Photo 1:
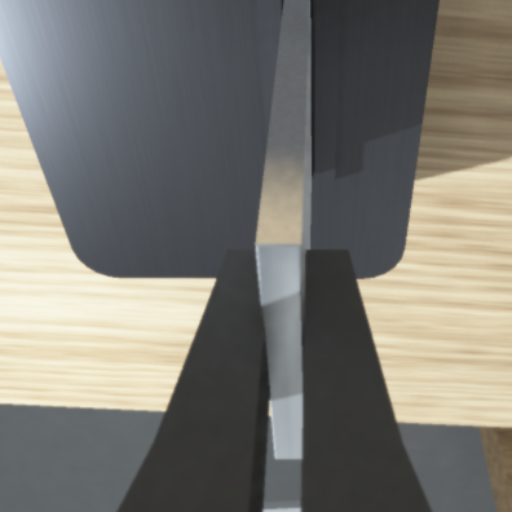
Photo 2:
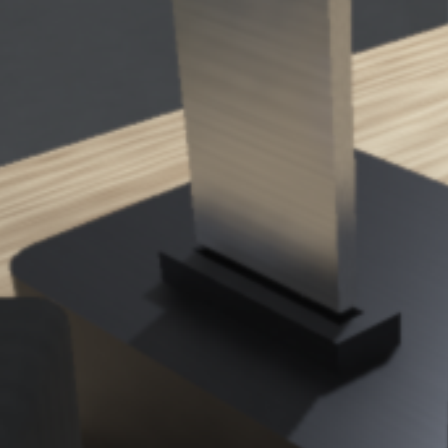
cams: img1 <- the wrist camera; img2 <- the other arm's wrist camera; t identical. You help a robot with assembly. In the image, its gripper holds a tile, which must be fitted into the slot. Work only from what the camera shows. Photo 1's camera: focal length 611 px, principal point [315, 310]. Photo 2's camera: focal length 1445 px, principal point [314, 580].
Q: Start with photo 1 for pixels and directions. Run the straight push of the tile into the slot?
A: Yes. It's lined up and straight, so guide it straight in.

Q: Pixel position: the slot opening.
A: [300, 91]

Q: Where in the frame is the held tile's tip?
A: [300, 95]

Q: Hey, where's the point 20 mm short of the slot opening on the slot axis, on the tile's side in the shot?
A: [297, 143]

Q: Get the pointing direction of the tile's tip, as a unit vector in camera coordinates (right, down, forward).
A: [0.01, -0.72, 0.69]

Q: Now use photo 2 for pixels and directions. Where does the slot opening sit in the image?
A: [274, 279]

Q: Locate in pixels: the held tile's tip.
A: [273, 272]

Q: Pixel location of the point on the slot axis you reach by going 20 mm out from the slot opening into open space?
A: [267, 178]

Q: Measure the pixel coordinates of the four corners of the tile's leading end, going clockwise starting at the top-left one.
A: [196, 242], [214, 234], [357, 305], [339, 313]

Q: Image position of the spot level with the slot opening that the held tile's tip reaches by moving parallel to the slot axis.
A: [274, 279]

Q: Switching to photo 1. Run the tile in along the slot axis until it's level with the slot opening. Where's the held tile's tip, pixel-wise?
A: [300, 91]
